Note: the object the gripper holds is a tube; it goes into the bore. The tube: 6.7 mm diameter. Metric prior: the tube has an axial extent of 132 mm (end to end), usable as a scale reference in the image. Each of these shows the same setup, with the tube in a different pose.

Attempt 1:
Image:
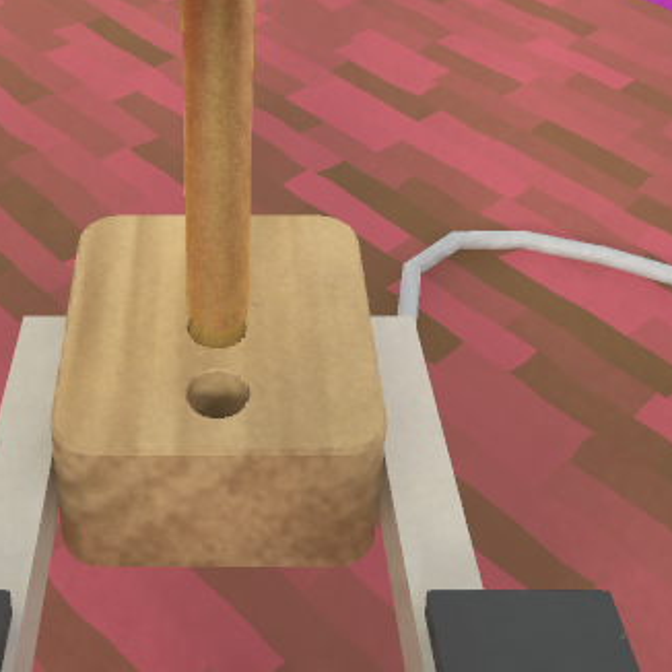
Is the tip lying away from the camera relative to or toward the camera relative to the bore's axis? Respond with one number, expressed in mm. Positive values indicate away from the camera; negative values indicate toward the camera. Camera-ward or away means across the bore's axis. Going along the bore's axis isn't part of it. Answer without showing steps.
1.2
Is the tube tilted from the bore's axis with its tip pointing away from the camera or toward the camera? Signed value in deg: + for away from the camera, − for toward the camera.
0
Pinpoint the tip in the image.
[217, 308]
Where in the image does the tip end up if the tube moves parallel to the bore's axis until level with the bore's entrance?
[217, 384]

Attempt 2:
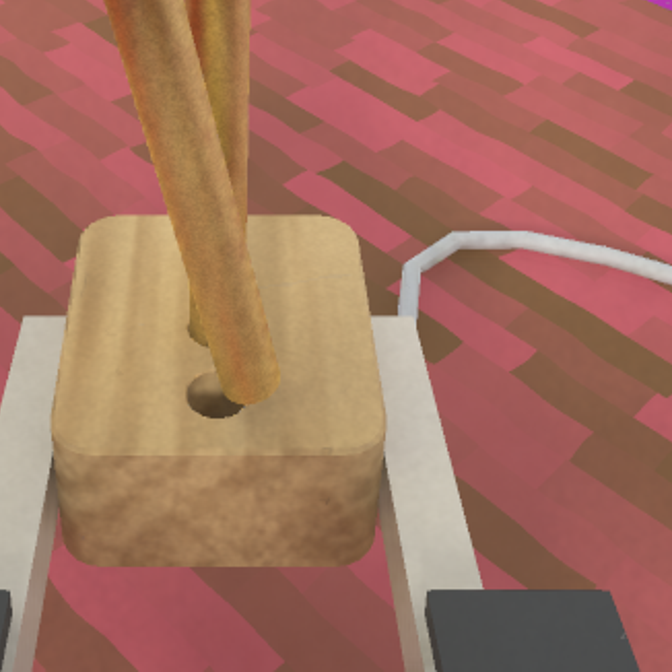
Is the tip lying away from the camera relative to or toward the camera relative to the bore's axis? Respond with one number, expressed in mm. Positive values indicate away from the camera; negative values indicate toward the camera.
-1.4
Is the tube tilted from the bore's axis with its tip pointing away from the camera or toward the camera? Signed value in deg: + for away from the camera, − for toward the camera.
2
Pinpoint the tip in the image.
[250, 380]
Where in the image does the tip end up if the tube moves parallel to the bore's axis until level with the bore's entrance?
[250, 403]

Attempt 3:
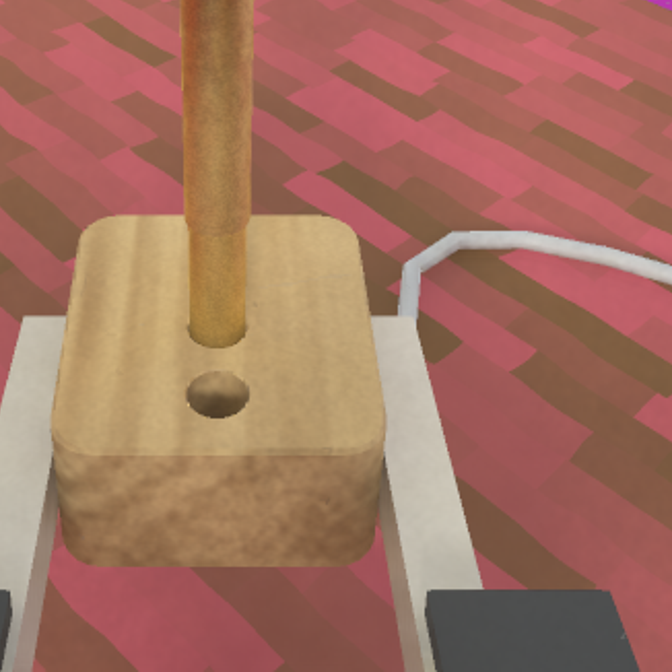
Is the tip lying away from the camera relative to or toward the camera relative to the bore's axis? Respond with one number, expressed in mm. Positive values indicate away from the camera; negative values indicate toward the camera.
0.0
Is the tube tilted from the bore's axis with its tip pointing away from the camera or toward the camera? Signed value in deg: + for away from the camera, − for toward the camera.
0
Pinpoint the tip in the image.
[217, 215]
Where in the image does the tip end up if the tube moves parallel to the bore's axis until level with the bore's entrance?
[217, 393]

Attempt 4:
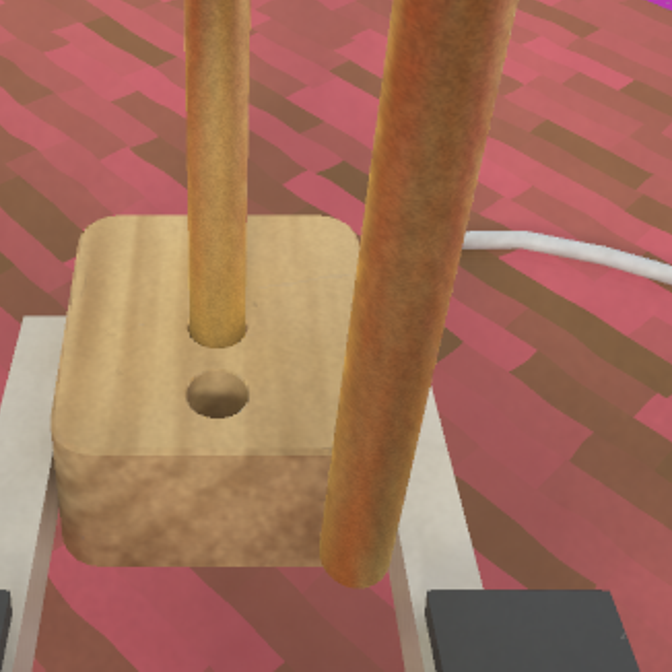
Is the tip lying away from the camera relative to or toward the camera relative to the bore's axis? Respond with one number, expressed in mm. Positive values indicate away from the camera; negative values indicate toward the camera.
-22.3
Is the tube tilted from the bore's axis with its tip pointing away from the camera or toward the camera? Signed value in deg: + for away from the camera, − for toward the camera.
11
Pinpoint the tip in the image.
[354, 552]
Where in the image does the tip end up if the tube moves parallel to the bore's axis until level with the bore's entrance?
[352, 581]

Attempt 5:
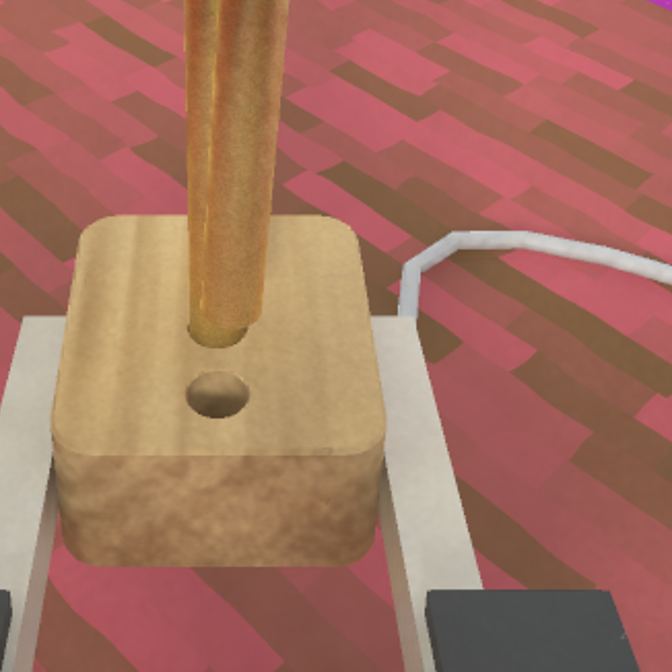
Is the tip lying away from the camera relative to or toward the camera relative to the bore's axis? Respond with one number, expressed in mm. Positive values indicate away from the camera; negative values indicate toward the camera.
2.5
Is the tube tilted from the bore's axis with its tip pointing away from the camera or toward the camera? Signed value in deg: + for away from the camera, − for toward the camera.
-1
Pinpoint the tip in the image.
[231, 307]
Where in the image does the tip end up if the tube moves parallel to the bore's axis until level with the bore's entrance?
[231, 376]

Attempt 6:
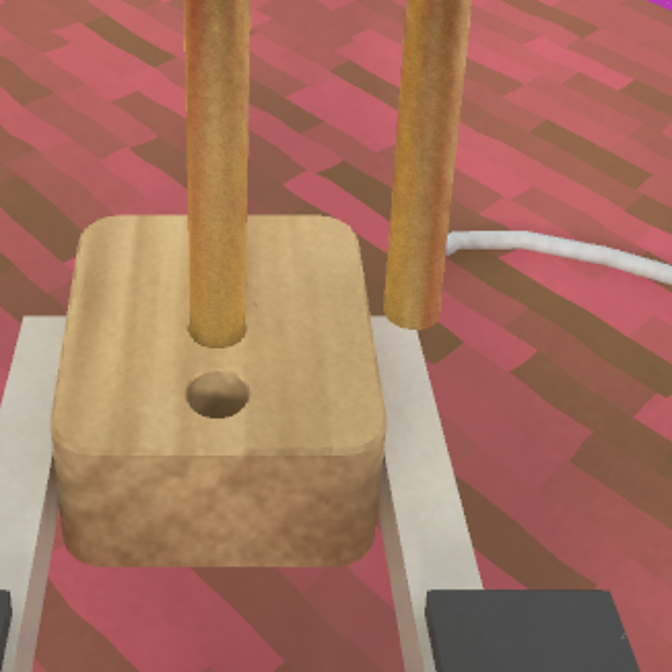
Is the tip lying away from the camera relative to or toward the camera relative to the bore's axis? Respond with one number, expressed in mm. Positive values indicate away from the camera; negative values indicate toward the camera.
14.7
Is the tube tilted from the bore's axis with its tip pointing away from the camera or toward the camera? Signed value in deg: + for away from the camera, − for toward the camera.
-2
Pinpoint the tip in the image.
[411, 310]
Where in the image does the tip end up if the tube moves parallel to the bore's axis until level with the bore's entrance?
[410, 317]

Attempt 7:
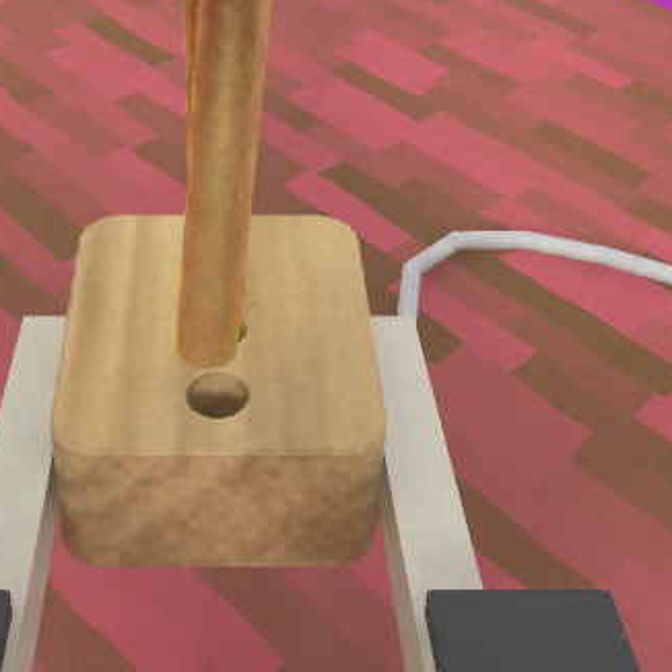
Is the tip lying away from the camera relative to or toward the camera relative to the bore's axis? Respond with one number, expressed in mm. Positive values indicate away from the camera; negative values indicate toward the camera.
-1.1
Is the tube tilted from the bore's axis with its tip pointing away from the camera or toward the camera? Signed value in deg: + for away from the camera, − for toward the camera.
-3
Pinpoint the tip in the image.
[206, 346]
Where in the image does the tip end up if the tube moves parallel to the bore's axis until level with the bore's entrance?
[207, 400]

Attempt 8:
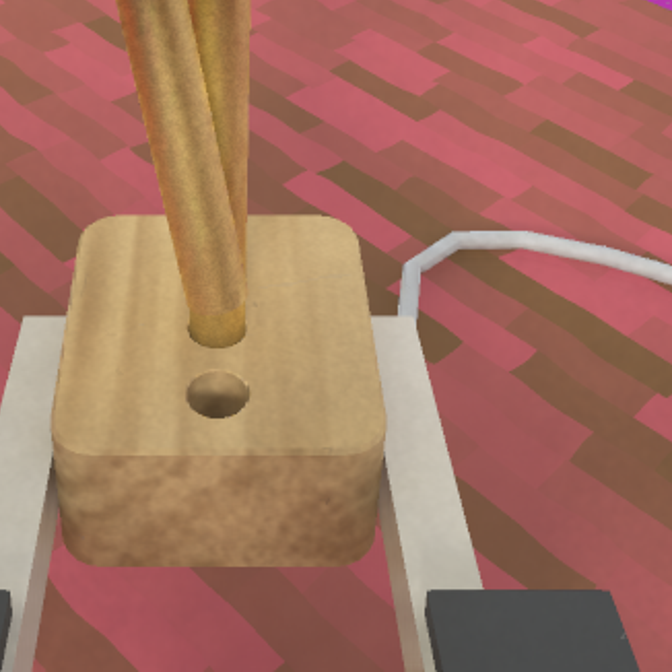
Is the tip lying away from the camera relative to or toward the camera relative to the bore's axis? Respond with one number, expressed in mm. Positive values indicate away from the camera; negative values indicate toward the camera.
0.0
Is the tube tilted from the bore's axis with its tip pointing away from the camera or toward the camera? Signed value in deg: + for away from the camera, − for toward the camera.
-8
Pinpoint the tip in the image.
[217, 296]
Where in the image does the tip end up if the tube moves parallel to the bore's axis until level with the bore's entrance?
[217, 393]
